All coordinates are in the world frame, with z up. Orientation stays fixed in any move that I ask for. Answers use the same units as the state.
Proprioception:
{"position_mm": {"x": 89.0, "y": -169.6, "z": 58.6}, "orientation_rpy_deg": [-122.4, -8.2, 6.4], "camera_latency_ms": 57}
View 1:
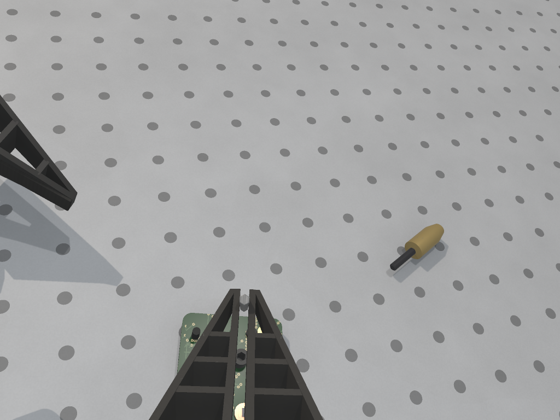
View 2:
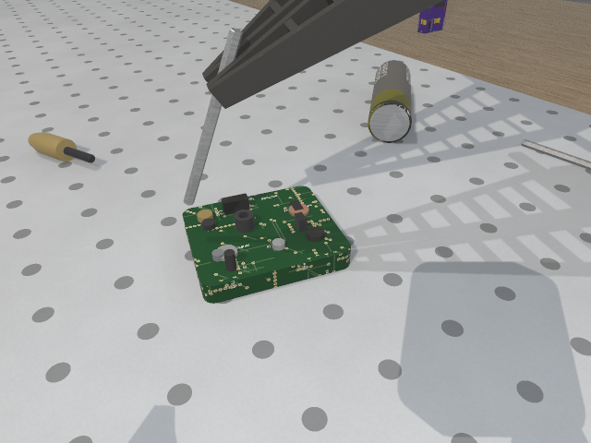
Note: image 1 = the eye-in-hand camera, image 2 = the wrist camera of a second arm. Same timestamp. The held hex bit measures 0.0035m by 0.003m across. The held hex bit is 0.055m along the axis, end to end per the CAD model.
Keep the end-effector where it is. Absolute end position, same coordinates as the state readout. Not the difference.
{"x": 89.0, "y": -169.6, "z": 58.6}
